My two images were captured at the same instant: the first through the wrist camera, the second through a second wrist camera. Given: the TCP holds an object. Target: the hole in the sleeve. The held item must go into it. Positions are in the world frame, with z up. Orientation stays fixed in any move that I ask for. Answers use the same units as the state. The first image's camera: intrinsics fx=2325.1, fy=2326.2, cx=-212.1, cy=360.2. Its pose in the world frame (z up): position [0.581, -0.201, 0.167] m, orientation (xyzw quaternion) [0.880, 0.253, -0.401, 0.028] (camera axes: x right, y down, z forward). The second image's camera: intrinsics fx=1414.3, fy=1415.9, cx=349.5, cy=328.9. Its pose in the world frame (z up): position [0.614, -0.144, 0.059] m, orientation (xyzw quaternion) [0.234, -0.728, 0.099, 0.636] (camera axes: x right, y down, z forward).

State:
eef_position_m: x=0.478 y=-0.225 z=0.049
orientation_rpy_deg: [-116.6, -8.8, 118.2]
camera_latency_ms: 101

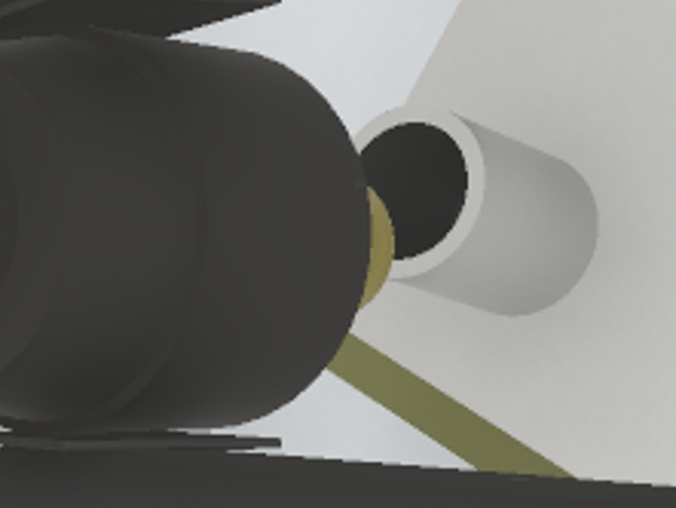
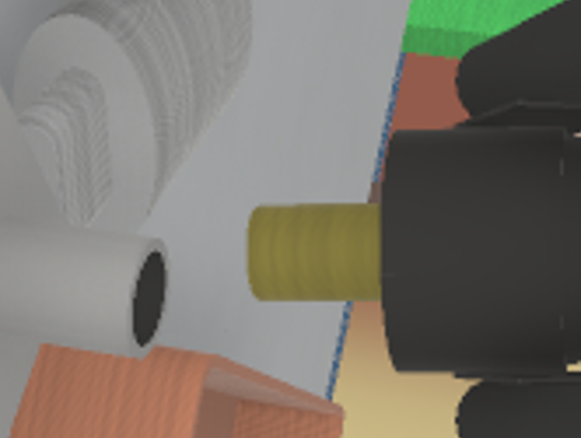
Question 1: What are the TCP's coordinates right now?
x=0.478 y=-0.225 z=0.049
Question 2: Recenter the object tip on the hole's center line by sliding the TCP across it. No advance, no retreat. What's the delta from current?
x=-0.005 y=0.005 z=0.000
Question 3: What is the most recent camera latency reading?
101 ms
